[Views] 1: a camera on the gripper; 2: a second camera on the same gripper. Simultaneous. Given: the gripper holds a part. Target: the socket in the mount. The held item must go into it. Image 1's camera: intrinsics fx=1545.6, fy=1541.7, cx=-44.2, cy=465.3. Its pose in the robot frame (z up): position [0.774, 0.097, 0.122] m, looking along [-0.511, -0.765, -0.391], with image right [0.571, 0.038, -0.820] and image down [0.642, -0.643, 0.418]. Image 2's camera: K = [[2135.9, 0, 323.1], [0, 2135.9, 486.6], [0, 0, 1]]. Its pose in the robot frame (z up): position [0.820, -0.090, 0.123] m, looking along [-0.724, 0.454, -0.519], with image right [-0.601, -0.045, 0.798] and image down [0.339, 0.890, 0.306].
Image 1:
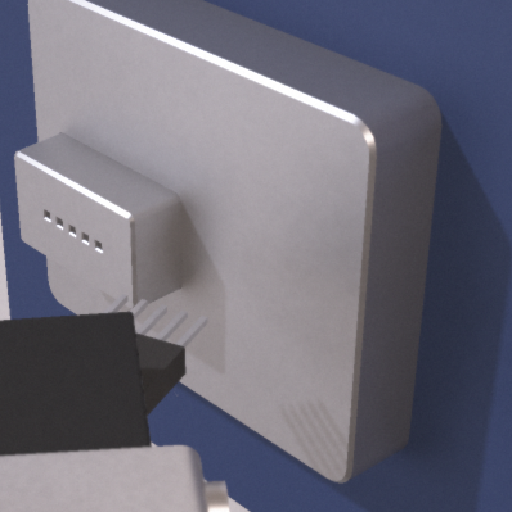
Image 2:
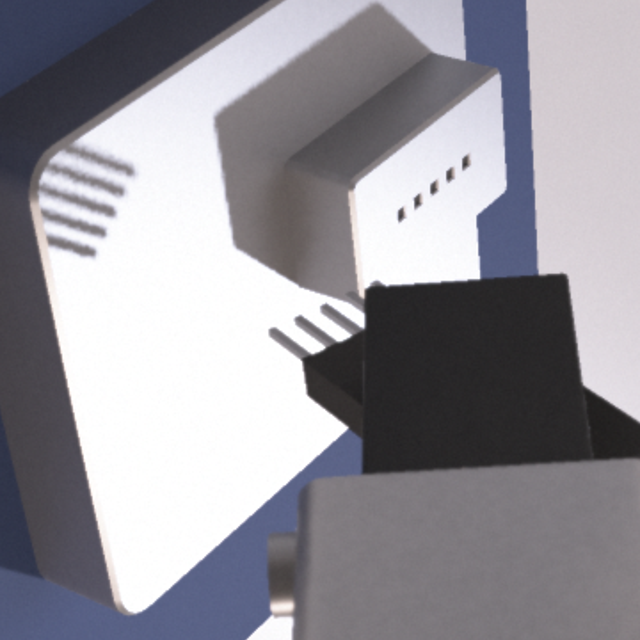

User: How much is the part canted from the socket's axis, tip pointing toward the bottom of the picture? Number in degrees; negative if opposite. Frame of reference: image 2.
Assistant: -11
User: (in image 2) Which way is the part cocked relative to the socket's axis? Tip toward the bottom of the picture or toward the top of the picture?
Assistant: up
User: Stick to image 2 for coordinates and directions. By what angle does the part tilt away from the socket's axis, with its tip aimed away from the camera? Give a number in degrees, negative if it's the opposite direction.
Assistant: 17
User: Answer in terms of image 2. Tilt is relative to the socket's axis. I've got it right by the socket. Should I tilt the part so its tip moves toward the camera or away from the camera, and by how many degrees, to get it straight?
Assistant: Tip toward the camera, 17°
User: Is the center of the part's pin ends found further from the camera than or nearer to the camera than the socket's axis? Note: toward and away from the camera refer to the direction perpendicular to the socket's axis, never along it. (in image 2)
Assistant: nearer
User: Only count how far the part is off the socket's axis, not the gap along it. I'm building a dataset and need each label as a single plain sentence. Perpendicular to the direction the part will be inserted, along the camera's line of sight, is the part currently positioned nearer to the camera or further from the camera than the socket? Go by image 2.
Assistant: It is positioned nearer to the camera.
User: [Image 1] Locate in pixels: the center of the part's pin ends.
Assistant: (164, 308)
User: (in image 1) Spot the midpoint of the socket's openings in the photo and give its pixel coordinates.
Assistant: (72, 230)
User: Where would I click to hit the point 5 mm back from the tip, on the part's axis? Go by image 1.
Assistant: (141, 331)
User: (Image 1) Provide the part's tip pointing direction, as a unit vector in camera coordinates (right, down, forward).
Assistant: [0.58, -0.58, 0.58]
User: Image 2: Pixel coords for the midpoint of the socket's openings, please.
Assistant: (434, 187)
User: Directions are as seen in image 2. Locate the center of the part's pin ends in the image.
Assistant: (323, 307)
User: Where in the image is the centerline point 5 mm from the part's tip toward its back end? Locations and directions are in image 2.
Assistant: (357, 331)
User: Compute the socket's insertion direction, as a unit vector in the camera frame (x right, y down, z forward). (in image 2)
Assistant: [-0.80, -0.31, 0.52]
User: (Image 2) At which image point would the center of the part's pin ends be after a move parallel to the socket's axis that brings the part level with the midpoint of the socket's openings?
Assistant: (295, 298)
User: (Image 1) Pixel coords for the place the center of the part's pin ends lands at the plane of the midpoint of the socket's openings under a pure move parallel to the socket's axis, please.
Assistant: (184, 298)
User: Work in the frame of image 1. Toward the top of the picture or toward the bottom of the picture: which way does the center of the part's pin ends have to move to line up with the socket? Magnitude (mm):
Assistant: up, 13 mm
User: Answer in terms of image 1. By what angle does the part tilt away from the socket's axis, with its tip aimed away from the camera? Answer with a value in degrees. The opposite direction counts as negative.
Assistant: 15
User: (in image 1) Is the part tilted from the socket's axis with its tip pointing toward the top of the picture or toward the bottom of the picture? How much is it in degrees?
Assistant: up, 14 degrees
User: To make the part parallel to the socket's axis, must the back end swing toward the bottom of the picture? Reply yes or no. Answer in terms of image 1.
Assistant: no
